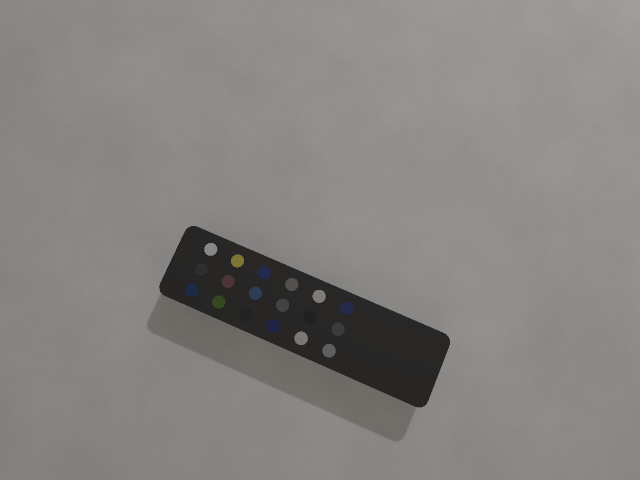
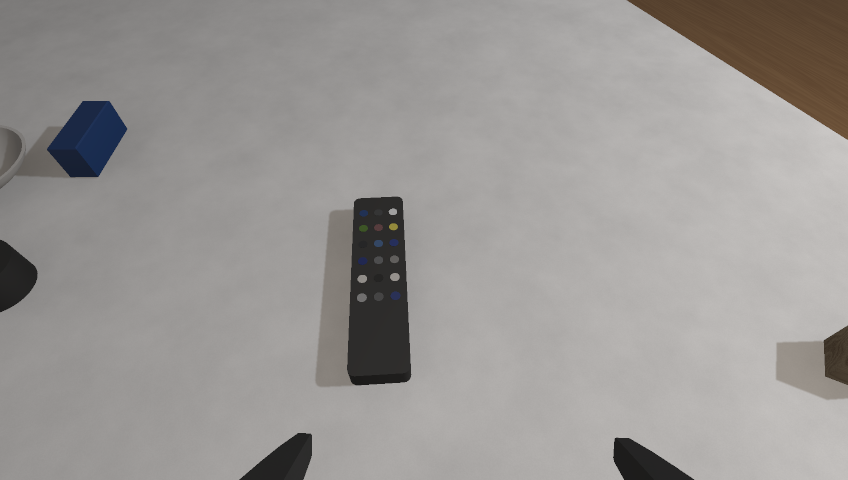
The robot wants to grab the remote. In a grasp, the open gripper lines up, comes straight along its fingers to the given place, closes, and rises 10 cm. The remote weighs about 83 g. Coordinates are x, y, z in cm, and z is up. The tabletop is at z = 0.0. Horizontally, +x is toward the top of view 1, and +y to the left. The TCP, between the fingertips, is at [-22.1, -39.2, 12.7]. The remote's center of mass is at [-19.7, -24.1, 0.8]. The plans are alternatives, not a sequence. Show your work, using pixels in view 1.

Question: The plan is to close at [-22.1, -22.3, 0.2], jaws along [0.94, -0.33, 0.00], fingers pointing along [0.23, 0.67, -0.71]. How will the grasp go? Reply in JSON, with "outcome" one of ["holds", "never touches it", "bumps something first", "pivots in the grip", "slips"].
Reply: Open fingertips: [238, 451] and [304, 267]
Their height above the table: 0.2 cm
Way in: a finger hits the table at [308, 268].
Answer: {"outcome": "bumps something first"}

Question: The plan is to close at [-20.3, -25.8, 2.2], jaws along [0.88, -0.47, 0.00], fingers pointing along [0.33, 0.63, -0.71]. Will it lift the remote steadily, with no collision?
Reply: Open fingertips: [288, 420] and [383, 236]
Their height above the table: 2.2 cm
Way in: clear.
Between the pads: nothing. They close 0.3 cm short of it.
Answer: No.

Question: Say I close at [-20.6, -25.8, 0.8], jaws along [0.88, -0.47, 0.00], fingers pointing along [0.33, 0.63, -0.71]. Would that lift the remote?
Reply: Open fingertips: [288, 419] and [378, 245]
Their height above the table: 0.8 cm
Way in: clear.
The fingers overlap it by 1.6 cm from their tips.
Width at the pads: 4.1 cm
Once gripped, the pads press on it head-on.
Weight: about 83 g
Center of mass: [303, 313]
The pads can hold that.
Answer: Yes.

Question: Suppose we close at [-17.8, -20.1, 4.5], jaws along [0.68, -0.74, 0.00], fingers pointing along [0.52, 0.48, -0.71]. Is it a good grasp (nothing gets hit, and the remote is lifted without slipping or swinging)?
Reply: Open fingertips: [131, 352] and [299, 202]
Their height above the table: 4.5 cm
Way in: clear.
Between the pads: nothing. They close 3.6 cm to the side of it.
Answer: No

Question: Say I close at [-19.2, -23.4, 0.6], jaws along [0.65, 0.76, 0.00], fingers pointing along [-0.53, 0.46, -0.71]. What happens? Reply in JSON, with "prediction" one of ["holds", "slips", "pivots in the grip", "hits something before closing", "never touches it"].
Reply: Open fingertips: [222, 242] and [365, 367]
Their height above the table: 0.6 cm
Way in: a finger hits the remote at [386, 348].
Answer: {"prediction": "hits something before closing"}

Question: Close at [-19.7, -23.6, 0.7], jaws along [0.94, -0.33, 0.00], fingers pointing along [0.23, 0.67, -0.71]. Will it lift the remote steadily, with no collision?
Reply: Open fingertips: [261, 407] and [326, 223]
Their height above the table: 0.7 cm
Way in: clear.
The fingers overlap it by 1.8 cm from their tips.
Width at the pads: 4.1 cm
Once gripped, the pads press on it head-on.
Weight: about 83 g
Center of mass: [303, 313]
The pads can hold that.
Answer: Yes

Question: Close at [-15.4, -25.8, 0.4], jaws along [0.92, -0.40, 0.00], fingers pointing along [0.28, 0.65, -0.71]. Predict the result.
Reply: Open fingertips: [297, 324] and [371, 156]
Their height above the table: 0.4 cm
Way in: a finger hits the remote at [326, 338].
Answer: A finger hits the remote on the way in.
